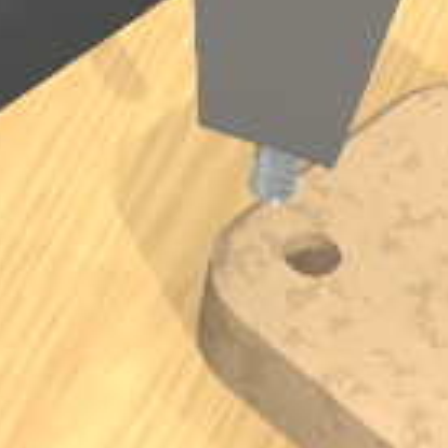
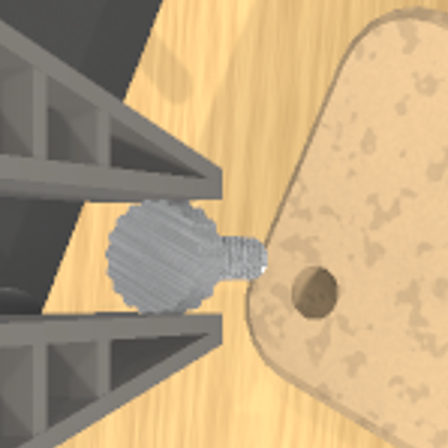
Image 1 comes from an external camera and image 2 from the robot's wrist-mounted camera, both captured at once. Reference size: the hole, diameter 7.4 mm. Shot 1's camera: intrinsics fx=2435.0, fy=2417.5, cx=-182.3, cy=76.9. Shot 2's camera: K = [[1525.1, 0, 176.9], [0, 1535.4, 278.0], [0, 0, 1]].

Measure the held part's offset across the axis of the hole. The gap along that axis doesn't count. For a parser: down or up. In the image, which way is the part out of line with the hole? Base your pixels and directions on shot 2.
up

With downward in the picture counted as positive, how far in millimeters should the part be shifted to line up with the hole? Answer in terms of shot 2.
+4.3 mm

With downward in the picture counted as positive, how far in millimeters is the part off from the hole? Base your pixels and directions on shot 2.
-4.3 mm

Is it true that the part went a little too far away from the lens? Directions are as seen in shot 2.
Yes

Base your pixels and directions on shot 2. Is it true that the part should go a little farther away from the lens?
No

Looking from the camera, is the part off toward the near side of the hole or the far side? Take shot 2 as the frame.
Far side
